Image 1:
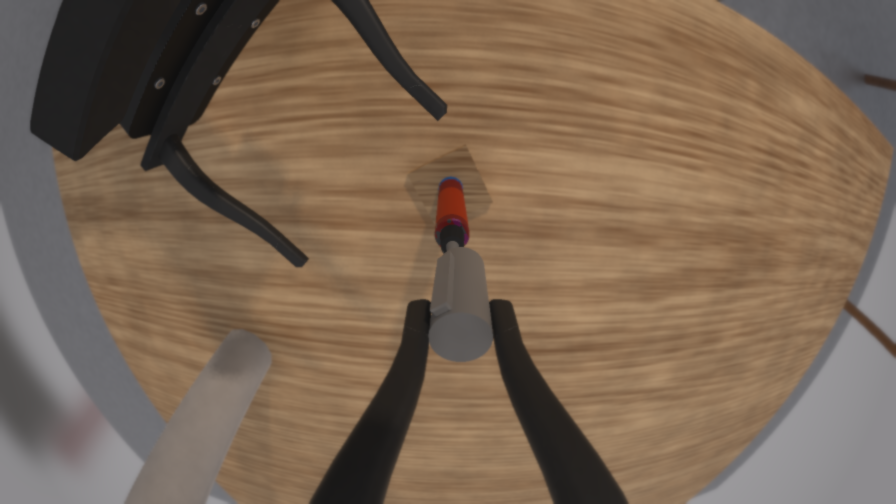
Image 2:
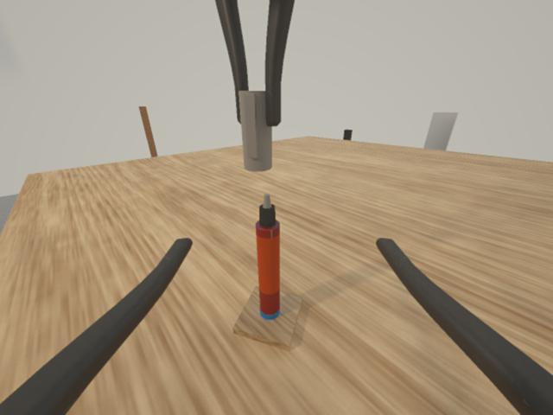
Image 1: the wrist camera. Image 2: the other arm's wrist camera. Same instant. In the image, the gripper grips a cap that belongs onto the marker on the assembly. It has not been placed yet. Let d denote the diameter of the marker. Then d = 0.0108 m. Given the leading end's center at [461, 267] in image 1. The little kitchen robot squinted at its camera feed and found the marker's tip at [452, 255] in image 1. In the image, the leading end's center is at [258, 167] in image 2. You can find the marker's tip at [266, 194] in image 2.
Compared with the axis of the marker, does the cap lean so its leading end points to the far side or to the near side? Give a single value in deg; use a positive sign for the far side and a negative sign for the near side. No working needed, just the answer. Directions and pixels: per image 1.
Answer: 1

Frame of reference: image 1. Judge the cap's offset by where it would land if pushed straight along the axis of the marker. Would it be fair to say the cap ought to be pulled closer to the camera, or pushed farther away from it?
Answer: pushed

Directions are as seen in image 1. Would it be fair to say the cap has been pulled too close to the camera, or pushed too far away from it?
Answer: pulled

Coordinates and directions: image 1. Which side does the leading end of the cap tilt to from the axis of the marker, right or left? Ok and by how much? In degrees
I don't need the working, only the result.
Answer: 2° right

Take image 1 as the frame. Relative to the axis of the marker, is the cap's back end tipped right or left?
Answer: Left

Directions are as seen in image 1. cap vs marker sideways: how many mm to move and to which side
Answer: 2.9 mm, left
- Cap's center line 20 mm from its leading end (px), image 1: [461, 299]
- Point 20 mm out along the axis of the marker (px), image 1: [453, 282]
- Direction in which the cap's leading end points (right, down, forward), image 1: [0.04, -0.42, 0.91]
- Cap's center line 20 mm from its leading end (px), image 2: [256, 129]
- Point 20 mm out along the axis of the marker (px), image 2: [266, 161]
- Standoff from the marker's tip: 1.67 cm
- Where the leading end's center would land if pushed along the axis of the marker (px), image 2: [259, 195]
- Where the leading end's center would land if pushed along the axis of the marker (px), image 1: [459, 247]
